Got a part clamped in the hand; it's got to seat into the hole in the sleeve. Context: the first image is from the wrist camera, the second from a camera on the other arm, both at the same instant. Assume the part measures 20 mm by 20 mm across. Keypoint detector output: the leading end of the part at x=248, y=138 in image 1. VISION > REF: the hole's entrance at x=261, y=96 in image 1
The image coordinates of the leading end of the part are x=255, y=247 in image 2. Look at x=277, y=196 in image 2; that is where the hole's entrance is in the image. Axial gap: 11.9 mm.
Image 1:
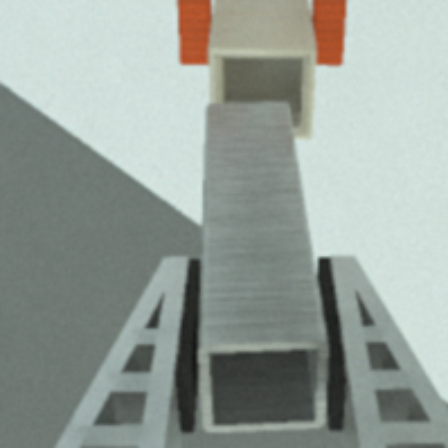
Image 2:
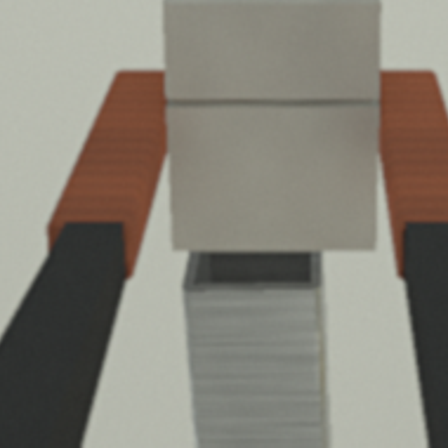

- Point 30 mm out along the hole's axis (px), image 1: x=263, y=163
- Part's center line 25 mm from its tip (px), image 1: x=252, y=200
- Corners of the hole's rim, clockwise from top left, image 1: x=221, y=59, x=303, y=60, x=300, y=130, x=222, y=130
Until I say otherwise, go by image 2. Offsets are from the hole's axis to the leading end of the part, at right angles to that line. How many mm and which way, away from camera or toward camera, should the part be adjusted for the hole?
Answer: 5.2 mm toward the camera.
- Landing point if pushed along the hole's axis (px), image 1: x=248, y=113
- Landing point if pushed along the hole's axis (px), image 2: x=254, y=177
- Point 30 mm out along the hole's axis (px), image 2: x=278, y=373
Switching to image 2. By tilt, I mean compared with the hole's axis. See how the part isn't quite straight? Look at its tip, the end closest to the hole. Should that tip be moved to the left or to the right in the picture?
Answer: Right
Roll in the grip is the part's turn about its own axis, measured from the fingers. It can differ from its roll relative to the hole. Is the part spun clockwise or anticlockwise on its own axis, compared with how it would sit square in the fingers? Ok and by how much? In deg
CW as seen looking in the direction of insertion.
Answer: 0.0°
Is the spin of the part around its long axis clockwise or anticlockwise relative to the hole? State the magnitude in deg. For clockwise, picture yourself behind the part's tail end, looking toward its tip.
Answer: 1.1° anticlockwise
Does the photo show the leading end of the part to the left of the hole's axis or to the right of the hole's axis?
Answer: Left
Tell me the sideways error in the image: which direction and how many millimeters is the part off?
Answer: Left, 3.2 mm
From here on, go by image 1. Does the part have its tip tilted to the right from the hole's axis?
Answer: No
